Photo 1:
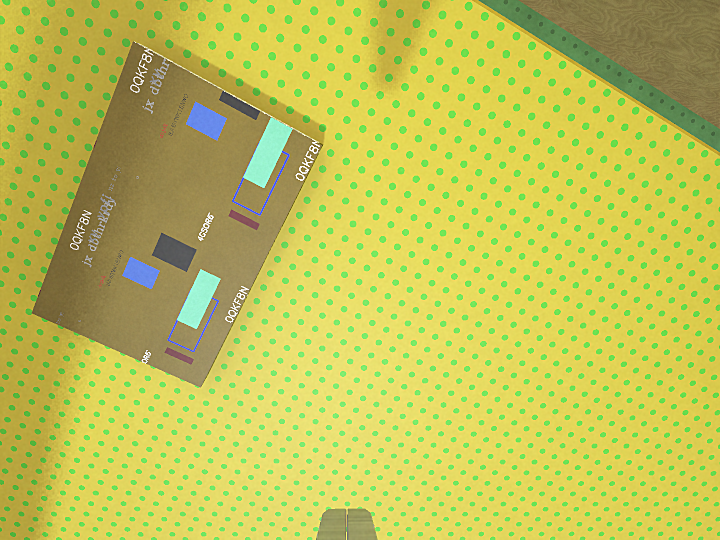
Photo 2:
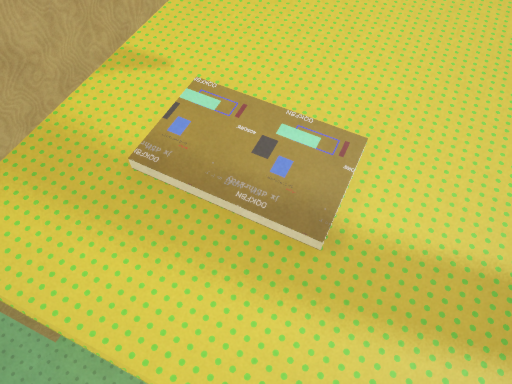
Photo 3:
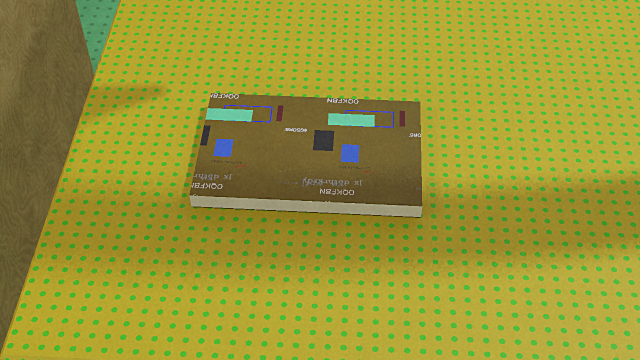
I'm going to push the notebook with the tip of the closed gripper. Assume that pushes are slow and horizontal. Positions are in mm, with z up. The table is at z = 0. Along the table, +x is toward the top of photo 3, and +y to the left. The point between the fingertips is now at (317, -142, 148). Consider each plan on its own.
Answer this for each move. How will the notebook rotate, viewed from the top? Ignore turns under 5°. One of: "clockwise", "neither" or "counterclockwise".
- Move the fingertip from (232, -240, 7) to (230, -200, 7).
neither
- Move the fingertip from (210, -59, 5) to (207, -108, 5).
counterclockwise
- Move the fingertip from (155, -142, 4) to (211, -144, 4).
neither
